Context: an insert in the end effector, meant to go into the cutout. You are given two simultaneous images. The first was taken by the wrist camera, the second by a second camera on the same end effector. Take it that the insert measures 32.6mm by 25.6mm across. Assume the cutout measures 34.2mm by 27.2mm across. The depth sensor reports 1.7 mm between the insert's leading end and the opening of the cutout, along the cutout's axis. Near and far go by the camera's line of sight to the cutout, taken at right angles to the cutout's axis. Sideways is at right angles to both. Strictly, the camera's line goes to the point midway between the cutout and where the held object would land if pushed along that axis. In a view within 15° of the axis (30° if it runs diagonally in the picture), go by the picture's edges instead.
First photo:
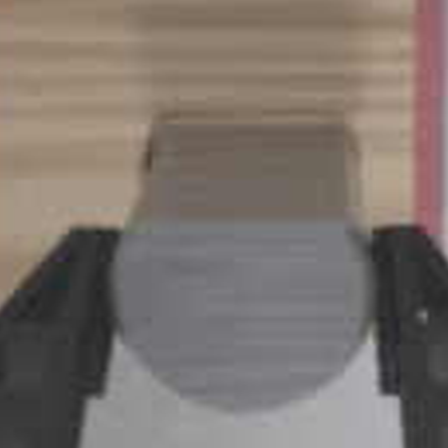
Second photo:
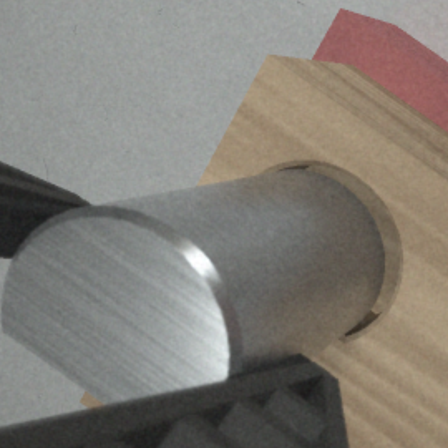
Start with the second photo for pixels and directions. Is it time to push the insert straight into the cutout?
Yes. It's lined up and straight, so slide it straight in.
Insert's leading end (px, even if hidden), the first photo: (254, 181)
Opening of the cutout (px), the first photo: (250, 180)
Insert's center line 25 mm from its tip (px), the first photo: (249, 228)
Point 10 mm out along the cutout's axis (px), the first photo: (248, 197)
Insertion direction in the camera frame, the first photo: [-0.03, -0.19, 0.98]
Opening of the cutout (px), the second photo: (311, 255)
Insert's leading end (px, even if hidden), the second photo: (304, 255)
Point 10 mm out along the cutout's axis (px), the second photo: (288, 266)
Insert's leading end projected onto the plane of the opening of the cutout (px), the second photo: (308, 254)
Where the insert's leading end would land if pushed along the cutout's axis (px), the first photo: (254, 178)
